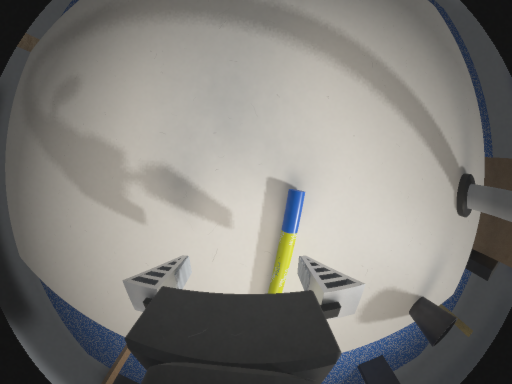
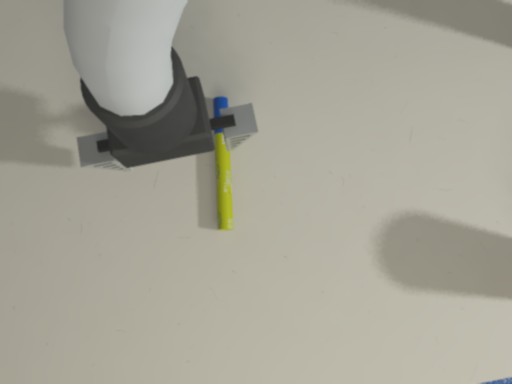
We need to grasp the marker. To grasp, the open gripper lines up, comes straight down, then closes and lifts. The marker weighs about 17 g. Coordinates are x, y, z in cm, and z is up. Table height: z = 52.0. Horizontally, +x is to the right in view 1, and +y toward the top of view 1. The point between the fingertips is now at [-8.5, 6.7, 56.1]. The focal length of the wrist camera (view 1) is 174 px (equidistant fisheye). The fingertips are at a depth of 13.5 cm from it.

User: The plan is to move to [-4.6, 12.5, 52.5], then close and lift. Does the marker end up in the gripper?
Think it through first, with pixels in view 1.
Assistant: Open fingertips: [237, 192] and [330, 191]
Their height above the table: 0.5 cm
Way in: clear.
The fingers overlap it by 1.1 cm from their tips.
Width at the pads: 1.6 cm
Once gripped, the pads press on it head-on.
Weight: about 17 g
Center of mass: [283, 257], 6.6 cm horizontally from the middle of where it's gripped
The pads can hold that.
Answer: Yes.

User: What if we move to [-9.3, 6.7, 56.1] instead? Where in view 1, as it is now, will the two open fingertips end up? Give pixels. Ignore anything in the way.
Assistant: [182, 263] and [288, 265]

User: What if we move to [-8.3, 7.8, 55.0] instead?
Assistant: [195, 247] and [299, 247]

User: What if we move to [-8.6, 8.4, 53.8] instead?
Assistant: [195, 237] and [293, 237]

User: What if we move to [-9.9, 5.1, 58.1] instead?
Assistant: [171, 289] and [284, 295]

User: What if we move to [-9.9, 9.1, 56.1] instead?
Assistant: [172, 237] and [283, 239]

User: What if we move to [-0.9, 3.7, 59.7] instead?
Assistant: [282, 322] and [382, 300]
